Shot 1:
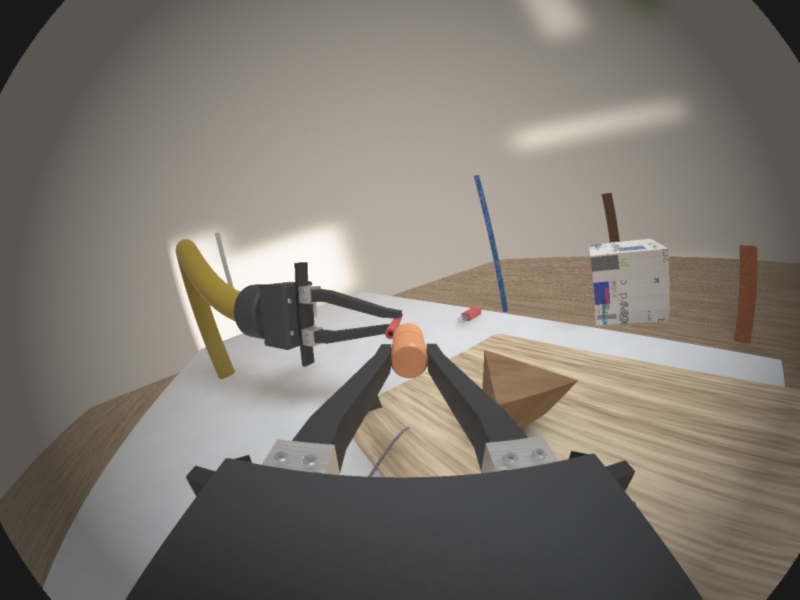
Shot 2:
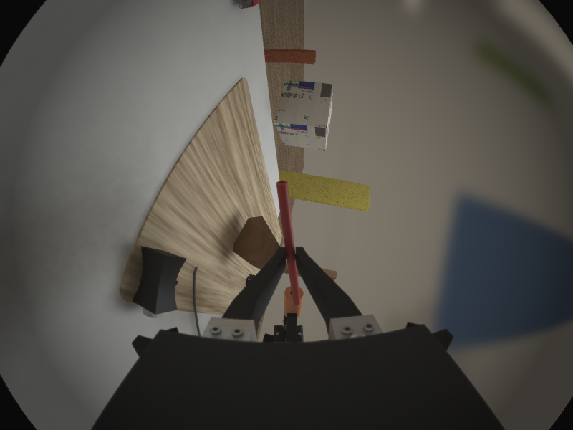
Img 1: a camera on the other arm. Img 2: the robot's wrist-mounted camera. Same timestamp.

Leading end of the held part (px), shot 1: (390, 333)
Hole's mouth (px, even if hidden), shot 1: (408, 337)
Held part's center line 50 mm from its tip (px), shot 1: (395, 324)
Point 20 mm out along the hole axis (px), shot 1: (408, 329)
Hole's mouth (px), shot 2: (294, 292)
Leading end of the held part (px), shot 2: (296, 301)
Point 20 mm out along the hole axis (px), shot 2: (295, 281)
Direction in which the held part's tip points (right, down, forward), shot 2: [0.09, 0.83, 0.54]
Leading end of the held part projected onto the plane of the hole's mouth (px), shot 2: (296, 302)
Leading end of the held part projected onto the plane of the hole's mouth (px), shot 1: (390, 334)
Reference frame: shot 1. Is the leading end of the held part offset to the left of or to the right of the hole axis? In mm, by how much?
Left, 12.1 mm
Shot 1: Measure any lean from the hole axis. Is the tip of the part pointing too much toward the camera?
Yes
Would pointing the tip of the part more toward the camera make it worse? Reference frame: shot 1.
Yes
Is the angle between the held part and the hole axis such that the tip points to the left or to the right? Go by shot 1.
Left
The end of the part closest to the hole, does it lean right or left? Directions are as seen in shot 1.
It leans left.
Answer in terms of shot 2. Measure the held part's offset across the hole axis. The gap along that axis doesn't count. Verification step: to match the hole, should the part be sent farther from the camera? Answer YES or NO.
YES
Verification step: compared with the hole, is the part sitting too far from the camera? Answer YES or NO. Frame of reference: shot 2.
NO
